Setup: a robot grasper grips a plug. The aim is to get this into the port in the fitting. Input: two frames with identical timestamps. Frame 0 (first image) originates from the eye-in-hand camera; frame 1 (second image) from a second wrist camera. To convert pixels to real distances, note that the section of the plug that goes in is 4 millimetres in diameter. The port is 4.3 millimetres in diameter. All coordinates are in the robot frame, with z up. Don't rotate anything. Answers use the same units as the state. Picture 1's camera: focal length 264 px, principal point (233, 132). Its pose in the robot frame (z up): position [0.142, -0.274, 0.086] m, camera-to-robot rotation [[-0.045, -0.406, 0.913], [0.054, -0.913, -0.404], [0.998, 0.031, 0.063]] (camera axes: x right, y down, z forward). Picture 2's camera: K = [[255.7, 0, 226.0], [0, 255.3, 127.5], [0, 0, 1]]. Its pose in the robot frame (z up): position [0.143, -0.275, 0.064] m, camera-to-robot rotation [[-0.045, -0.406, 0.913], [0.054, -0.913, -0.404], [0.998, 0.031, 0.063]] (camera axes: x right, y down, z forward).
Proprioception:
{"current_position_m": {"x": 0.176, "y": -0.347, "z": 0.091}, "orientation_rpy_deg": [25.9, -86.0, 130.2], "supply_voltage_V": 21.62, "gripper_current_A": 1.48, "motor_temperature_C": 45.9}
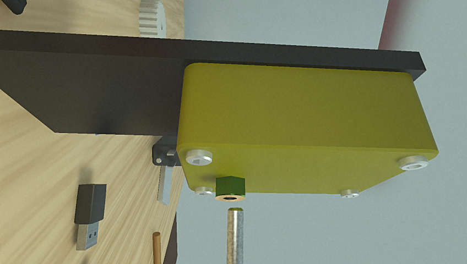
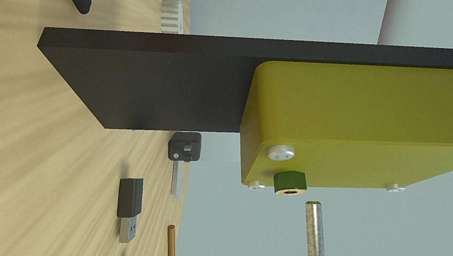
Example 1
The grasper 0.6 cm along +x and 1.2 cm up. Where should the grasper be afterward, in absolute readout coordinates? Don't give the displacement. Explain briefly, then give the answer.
Now at {"x": 0.176, "y": -0.347, "z": 0.091}
Move by {"x": 0.006, "y": 0.000, "z": 0.012}
x: 0.176 + 0.006 = 0.182
y: -0.347 + 0.000 = -0.347
z: 0.091 + 0.012 = 0.103
So: {"x": 0.182, "y": -0.347, "z": 0.103}
